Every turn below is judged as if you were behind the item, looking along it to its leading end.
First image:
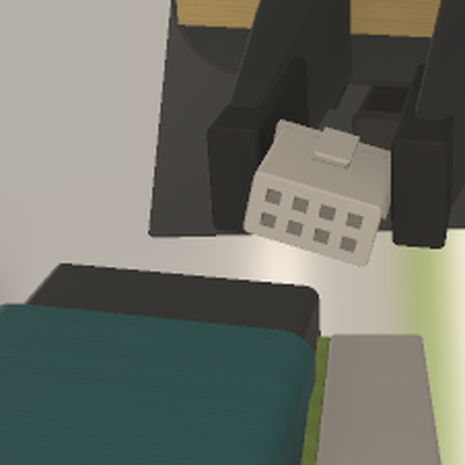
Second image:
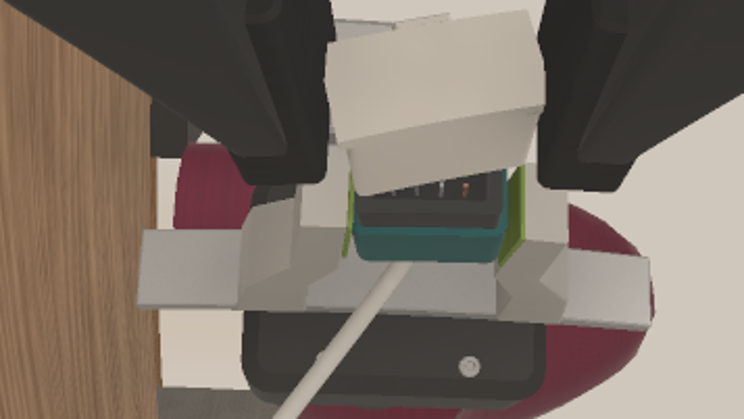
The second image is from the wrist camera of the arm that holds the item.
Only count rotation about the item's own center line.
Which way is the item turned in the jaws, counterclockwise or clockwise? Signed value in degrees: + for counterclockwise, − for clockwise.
14

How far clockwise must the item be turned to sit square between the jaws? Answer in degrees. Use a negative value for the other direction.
14
